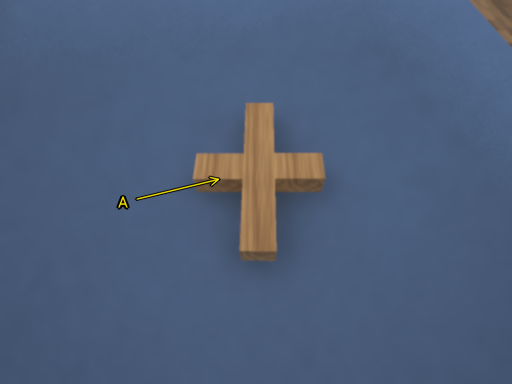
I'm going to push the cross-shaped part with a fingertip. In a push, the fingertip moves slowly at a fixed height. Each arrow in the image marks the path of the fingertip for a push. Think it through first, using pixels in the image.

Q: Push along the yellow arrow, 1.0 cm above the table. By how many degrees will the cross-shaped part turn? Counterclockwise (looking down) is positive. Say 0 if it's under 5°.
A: Center of mass: (259, 172)
Path: (136, 199) to (218, 179)
The line of the push goes through the center of mass.
That leaves almost no lever to turn it.
Answer: 0
